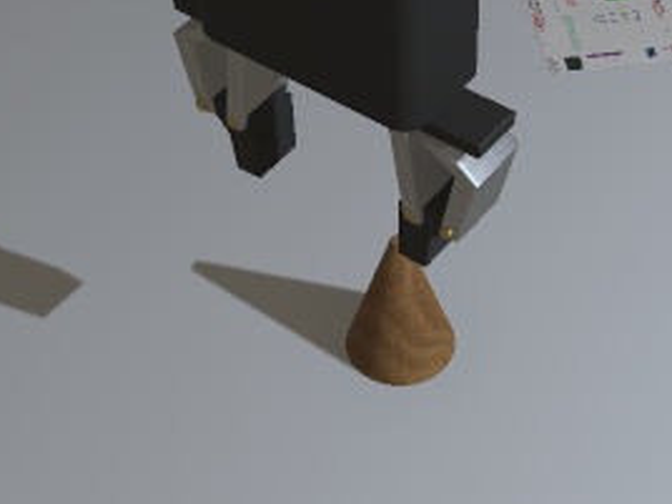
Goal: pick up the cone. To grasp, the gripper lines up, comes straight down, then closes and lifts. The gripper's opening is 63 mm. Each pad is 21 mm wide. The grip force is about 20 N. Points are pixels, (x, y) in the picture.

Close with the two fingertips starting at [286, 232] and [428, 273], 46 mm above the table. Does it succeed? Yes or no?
Yes
